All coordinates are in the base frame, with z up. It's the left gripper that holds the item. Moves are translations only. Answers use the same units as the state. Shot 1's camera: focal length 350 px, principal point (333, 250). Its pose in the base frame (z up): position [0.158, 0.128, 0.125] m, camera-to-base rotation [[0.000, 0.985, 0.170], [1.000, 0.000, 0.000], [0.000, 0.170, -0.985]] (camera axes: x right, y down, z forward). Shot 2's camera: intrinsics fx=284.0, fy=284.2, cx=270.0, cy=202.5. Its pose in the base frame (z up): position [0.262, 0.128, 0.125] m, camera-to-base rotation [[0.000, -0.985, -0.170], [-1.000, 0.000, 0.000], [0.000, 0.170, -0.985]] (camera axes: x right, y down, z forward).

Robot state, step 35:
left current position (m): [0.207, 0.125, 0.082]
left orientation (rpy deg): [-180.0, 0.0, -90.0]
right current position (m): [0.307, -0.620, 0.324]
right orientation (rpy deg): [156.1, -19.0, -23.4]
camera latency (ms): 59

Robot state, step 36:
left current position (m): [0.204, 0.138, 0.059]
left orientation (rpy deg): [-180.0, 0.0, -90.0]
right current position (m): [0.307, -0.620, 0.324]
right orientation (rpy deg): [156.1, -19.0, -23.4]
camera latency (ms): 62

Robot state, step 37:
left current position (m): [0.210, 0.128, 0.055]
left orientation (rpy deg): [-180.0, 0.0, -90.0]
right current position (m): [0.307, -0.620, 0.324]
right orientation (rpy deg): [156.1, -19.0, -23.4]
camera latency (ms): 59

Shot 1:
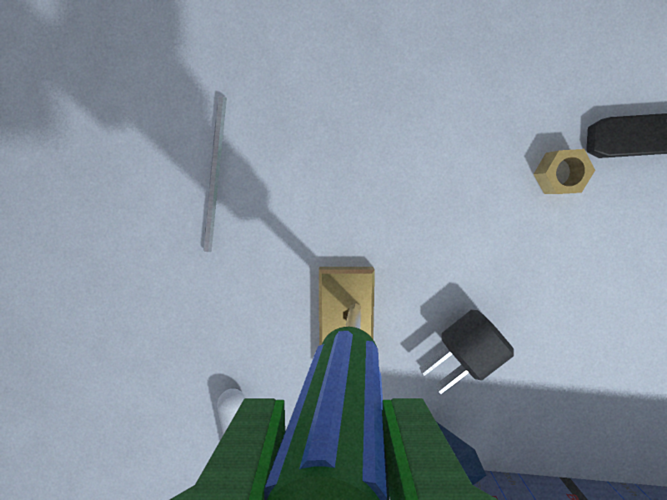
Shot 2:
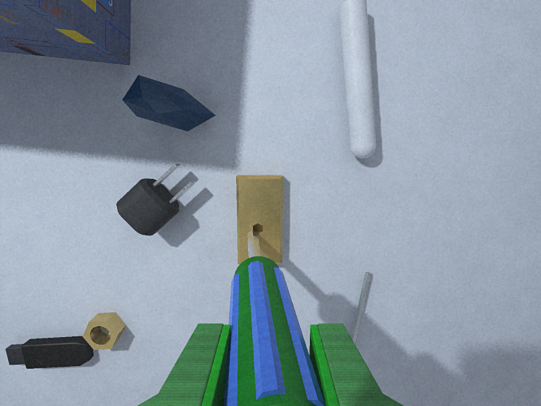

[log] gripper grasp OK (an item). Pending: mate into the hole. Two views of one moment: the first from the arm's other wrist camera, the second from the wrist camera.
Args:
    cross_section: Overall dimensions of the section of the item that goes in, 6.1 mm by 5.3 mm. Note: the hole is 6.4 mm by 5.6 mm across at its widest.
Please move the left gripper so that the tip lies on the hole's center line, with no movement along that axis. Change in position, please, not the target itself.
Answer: [0.004, -0.003, 0.000]
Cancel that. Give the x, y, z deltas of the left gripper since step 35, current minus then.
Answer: [0.003, 0.003, -0.027]
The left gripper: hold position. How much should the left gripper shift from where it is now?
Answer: [0.000, 0.000, 0.000]
